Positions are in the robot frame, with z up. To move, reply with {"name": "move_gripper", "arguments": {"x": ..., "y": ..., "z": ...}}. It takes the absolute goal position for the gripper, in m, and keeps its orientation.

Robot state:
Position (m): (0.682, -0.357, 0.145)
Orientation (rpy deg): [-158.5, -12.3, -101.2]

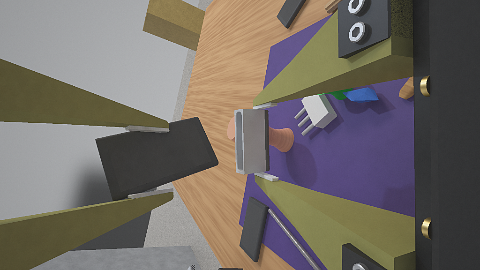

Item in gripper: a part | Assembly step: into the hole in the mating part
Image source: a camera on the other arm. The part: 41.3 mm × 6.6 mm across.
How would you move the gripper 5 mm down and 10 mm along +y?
{"name": "move_gripper", "arguments": {"x": 0.682, "y": -0.347, "z": 0.140}}
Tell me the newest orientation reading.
[-158.5, -12.3, -101.2]
